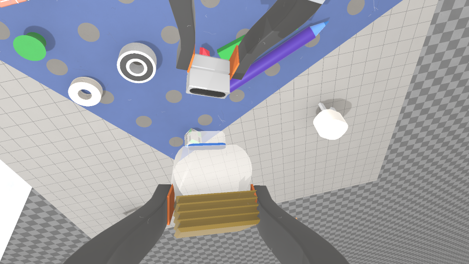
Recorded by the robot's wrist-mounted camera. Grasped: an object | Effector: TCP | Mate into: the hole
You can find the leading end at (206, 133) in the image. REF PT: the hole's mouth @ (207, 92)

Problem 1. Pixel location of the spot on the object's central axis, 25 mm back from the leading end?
(209, 177)

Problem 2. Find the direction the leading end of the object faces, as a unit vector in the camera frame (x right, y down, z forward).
[-0.12, -0.91, 0.40]

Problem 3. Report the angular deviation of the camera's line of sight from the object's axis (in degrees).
67

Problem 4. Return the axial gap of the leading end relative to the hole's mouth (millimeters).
28.7

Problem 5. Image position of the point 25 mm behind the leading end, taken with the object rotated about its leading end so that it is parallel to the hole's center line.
(204, 178)

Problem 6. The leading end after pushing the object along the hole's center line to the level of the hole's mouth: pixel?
(207, 86)

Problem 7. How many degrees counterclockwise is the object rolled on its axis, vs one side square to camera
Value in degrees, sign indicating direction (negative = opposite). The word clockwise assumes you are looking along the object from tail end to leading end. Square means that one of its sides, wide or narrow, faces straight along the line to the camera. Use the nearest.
-10

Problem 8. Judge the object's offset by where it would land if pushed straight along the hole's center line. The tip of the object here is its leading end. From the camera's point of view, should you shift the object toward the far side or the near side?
The far side

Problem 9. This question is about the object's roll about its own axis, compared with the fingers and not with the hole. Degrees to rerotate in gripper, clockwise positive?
-9°

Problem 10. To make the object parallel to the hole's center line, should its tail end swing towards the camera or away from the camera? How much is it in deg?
5 deg away

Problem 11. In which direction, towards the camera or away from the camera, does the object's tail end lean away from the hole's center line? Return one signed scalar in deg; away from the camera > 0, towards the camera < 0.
-5

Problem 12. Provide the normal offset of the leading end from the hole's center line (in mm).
8.2
